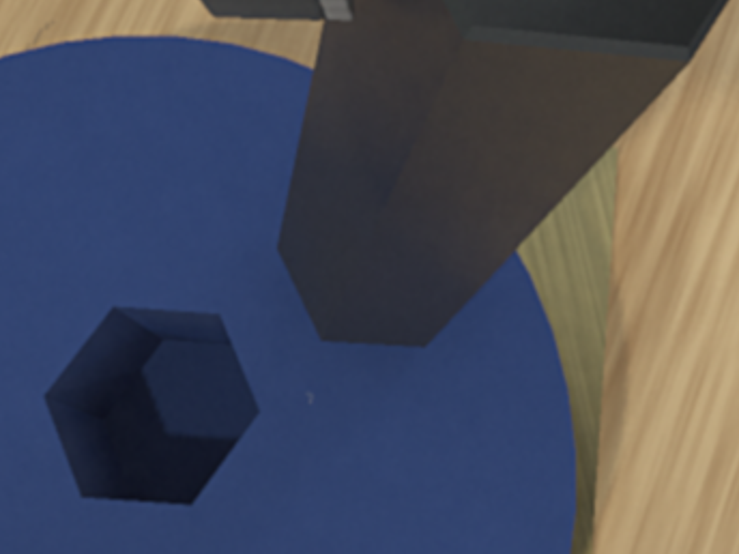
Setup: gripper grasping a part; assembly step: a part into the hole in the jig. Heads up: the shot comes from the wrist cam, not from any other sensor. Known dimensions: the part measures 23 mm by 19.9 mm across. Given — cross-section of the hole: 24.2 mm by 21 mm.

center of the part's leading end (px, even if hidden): (379, 256)
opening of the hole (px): (151, 403)
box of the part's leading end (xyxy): [287, 172, 468, 342]
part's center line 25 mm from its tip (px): (404, 208)
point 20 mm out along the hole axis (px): (104, 381)
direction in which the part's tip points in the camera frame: [-0.22, 0.32, 0.92]

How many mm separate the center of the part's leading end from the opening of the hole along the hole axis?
Hard to tell from nearly end-on: probably 1 to 20 mm. A side view would settle it.
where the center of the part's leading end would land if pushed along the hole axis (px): (382, 262)
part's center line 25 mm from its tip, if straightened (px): (353, 205)

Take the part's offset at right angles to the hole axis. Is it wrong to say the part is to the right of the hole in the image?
No

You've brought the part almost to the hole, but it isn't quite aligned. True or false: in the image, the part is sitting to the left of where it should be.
False

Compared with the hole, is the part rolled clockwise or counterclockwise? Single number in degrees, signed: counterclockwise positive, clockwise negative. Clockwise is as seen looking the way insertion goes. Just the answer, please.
2

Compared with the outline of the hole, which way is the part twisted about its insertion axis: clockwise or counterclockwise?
It's twisted counterclockwise.

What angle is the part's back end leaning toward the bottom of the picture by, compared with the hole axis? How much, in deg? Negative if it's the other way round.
0

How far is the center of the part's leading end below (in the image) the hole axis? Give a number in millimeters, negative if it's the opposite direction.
-16.0

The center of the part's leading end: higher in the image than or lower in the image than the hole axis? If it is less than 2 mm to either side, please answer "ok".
higher

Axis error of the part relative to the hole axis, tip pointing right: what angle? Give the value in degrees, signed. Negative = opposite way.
-11

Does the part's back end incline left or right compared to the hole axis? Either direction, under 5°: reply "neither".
right
